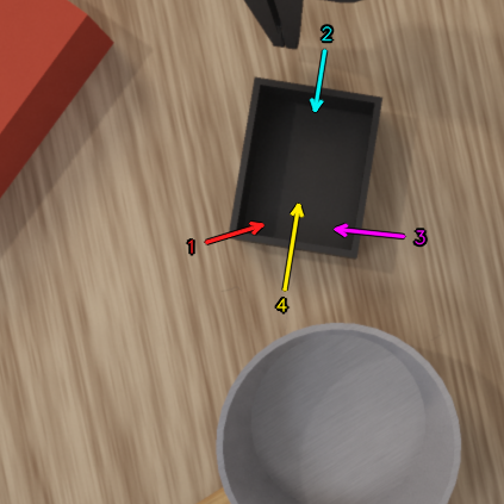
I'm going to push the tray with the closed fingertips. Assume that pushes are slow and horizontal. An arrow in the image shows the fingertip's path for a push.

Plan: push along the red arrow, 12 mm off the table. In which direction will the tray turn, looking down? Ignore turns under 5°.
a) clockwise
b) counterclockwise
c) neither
b

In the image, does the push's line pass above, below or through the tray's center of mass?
Below it

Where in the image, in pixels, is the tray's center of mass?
[307, 172]

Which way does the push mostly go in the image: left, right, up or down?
right

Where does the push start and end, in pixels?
From [206, 242] to [261, 225]
